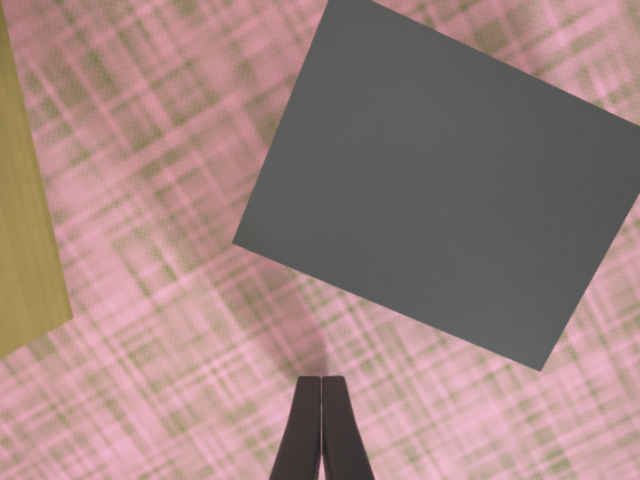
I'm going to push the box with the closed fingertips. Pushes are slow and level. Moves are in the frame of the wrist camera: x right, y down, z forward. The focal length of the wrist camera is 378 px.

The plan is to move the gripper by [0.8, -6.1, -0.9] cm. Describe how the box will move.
It slides, and turns clockwise by about 15° (seen from above).

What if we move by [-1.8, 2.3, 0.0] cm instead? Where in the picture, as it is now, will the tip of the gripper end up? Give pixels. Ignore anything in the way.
[271, 457]
